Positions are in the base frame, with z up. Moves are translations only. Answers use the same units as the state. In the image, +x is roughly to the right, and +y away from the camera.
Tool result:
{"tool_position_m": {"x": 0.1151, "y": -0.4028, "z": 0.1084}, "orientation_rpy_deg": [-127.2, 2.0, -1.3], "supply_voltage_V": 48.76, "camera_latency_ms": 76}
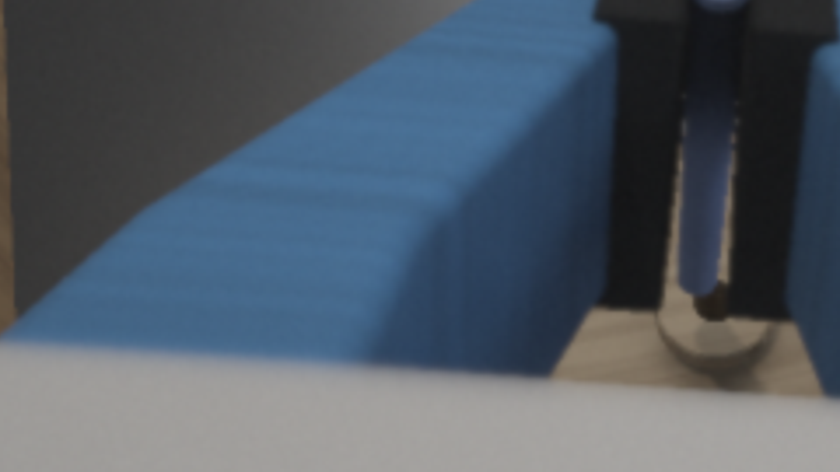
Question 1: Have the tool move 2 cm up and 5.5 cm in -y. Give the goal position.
{"x": 0.1151, "y": -0.4578, "z": 0.1284}
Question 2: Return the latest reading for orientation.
[-127.2, 2.0, -1.3]
